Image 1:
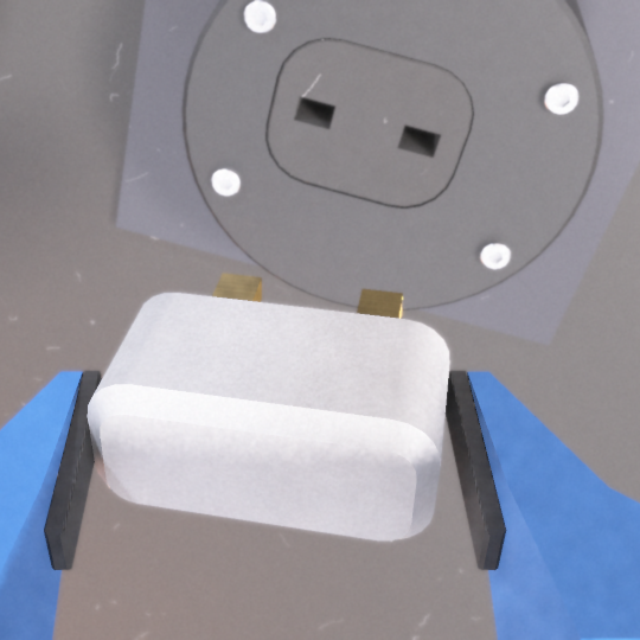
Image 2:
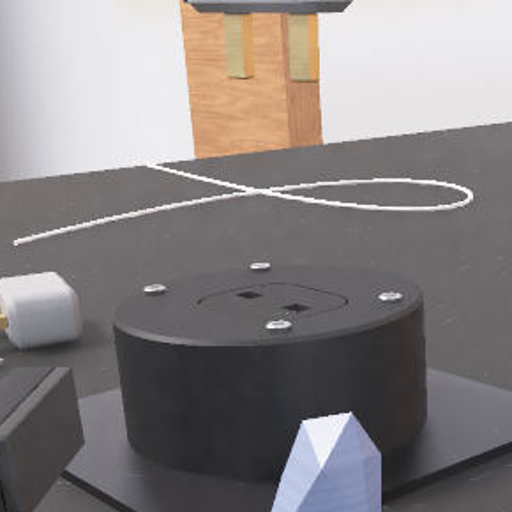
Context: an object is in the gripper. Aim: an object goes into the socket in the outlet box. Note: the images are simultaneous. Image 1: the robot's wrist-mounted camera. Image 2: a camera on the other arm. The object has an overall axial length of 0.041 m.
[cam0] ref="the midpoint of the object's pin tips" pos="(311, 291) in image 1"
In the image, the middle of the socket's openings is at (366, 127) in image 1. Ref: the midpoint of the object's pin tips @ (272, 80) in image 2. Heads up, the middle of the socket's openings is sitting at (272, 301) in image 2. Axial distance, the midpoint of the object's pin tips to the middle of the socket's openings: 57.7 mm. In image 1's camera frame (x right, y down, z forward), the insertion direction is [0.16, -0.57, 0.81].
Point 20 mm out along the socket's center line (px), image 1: (357, 170)
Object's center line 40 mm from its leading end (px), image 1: (256, 470)
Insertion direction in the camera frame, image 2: [0.05, 0.94, 0.34]
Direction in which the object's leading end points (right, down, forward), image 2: [0.01, 0.93, 0.35]
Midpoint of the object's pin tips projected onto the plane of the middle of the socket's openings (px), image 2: (289, 300)
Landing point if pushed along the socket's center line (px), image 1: (348, 138)
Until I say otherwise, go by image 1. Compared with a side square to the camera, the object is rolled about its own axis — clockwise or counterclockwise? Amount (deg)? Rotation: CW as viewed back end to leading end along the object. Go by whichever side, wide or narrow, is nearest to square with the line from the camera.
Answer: Counterclockwise, 12.8°
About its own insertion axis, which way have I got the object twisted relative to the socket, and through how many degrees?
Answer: Counterclockwise, through 12.0 degrees.
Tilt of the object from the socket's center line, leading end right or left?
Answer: Right
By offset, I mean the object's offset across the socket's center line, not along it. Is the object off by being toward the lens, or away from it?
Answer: Away from the lens, 3.3 mm.
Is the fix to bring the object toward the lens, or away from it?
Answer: Toward the lens, 3.3 mm.
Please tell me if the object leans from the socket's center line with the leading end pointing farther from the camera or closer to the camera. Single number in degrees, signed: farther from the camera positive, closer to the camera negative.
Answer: -0.8
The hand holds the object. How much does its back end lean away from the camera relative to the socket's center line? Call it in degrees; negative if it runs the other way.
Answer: 0.8
